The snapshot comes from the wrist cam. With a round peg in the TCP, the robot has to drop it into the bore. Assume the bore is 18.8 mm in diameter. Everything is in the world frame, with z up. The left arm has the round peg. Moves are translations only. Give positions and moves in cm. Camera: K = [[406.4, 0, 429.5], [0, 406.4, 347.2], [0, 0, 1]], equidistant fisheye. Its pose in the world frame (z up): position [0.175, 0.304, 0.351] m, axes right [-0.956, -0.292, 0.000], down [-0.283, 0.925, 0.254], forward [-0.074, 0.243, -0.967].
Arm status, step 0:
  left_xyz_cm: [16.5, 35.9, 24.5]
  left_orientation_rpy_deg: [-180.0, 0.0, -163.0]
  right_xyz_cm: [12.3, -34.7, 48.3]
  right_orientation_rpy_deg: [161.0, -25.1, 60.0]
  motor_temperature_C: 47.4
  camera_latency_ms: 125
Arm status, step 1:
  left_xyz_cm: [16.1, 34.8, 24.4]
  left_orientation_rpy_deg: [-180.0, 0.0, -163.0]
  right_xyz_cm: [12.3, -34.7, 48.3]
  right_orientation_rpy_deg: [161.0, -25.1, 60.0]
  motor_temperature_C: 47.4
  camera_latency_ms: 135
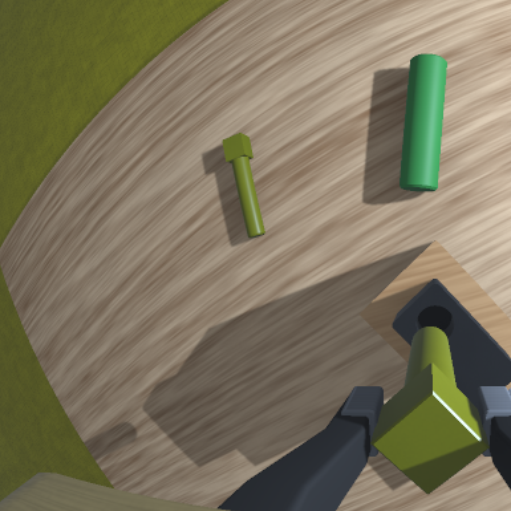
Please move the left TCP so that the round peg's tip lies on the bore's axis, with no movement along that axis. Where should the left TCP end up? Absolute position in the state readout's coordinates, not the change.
[16.0, 34.2, 24.4]

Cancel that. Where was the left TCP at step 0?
[16.5, 35.9, 24.5]
